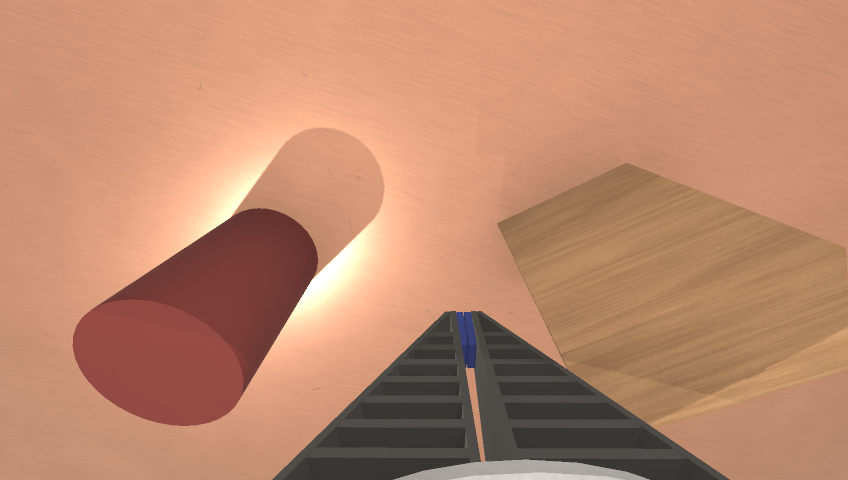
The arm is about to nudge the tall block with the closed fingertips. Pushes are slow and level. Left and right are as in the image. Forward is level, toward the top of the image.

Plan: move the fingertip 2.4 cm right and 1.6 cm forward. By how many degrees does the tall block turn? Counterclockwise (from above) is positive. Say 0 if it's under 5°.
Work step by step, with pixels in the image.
The push goes from (462, 323) to (547, 279).
In the image, it goes mostly right.
The center of mass is at (617, 272). Projected to the push's height, it's at (637, 292).
The push's line passes above the center of mass.
Pushing right, above the center of mass, turns it clockwise.
Answer: -28
